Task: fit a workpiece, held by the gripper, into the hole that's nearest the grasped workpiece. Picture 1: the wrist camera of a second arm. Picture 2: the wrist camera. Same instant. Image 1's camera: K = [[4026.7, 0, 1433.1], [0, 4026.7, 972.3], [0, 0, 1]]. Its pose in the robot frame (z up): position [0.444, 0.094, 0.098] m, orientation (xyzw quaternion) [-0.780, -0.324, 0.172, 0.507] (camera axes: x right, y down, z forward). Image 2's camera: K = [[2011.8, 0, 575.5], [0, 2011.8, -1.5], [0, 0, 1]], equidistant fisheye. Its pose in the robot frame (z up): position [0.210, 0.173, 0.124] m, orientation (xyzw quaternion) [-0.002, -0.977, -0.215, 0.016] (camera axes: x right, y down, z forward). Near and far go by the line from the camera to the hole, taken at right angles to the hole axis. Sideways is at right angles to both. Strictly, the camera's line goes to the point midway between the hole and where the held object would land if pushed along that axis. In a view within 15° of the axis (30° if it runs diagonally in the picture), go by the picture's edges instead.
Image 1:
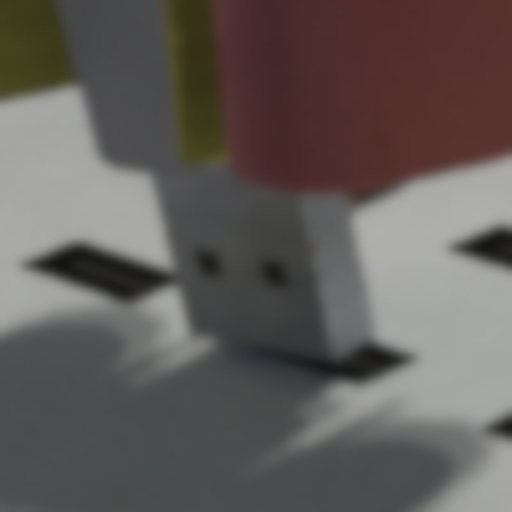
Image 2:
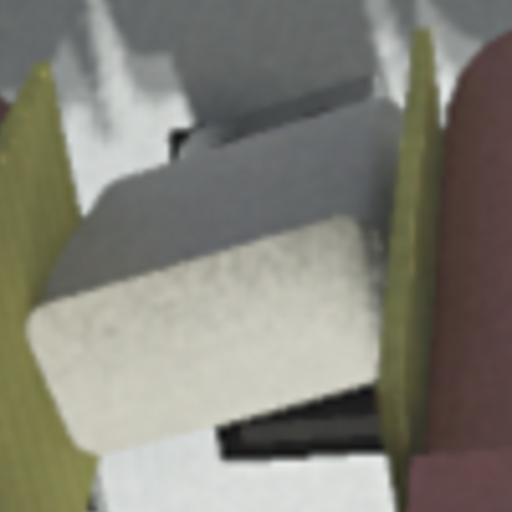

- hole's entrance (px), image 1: (328, 350)
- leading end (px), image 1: (283, 336)
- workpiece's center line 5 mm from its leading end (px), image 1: (266, 264)
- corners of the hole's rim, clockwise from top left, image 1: (233, 343), (297, 314), (424, 357), (360, 388)
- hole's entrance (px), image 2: (274, 161)
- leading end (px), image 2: (295, 135)
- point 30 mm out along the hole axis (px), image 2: (194, 370)
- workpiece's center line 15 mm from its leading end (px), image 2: (262, 224)
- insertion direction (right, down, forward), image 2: [-0.02, -0.24, 0.97]
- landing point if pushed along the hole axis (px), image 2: (298, 128)
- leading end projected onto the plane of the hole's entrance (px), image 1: (287, 355)
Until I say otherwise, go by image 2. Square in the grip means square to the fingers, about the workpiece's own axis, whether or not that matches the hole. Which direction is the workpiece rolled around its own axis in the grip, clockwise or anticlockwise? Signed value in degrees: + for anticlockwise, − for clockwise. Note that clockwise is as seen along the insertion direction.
13
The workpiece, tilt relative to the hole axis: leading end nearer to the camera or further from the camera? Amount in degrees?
0°
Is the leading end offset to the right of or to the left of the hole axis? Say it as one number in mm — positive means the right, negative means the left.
0.6
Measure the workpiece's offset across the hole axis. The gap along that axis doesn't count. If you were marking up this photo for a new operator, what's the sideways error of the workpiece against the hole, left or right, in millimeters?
Right, 0.6 mm
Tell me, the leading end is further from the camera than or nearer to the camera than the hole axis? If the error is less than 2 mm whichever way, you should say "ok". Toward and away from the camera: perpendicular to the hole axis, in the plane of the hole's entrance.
nearer
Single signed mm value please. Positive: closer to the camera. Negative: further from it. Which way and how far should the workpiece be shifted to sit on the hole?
-2.5
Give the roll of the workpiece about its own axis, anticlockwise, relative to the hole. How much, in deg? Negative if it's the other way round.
13
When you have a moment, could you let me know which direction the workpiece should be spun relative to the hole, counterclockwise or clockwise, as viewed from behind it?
Clockwise
